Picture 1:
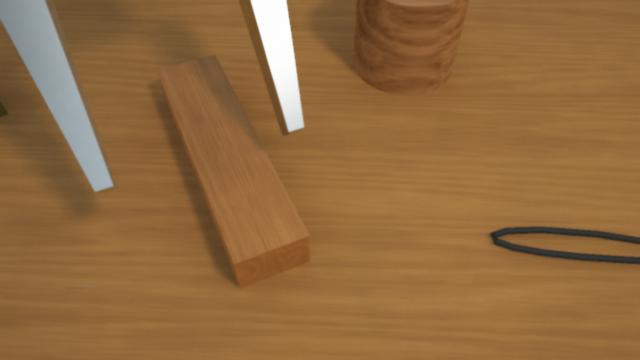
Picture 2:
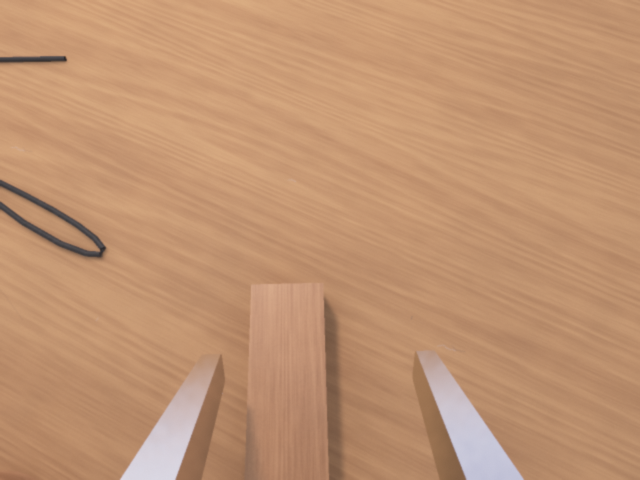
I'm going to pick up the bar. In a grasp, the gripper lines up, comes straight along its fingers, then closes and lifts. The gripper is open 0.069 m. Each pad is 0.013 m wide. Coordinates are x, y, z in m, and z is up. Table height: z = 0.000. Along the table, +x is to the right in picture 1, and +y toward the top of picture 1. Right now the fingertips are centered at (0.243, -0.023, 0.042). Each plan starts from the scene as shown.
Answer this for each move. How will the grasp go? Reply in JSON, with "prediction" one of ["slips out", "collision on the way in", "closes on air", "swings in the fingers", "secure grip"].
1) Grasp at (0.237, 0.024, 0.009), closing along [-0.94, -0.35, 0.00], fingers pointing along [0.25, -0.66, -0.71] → {"prediction": "secure grip"}
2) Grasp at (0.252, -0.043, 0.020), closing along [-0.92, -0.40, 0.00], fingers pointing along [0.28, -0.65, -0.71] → {"prediction": "secure grip"}
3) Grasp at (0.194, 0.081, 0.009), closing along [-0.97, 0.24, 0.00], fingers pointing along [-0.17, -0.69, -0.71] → {"prediction": "collision on the way in"}
